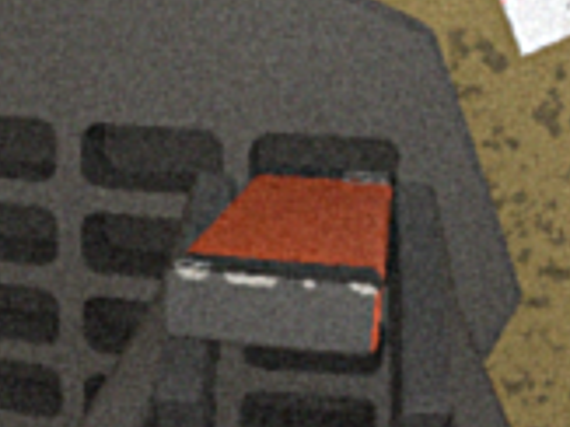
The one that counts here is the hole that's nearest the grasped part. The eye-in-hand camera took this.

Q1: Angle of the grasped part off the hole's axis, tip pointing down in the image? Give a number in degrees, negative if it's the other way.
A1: +2

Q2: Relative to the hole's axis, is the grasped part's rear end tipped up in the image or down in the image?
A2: Up

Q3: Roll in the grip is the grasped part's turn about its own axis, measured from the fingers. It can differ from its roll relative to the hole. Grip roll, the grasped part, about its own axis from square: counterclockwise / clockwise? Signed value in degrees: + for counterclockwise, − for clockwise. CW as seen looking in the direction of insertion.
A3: 0

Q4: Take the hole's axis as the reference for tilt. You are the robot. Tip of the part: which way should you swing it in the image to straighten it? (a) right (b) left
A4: b

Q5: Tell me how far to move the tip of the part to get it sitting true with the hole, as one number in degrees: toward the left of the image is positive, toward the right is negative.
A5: 4°

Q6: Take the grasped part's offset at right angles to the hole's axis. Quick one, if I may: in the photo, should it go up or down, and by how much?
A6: Up, 1.9 mm

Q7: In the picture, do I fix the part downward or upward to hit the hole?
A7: Fix it upward in the picture.
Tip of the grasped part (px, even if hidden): [326, 188]
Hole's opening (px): [323, 169]
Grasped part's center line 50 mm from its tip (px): [290, 267]
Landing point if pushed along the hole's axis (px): [328, 179]
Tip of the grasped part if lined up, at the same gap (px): [322, 178]
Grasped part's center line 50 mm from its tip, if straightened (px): [313, 283]
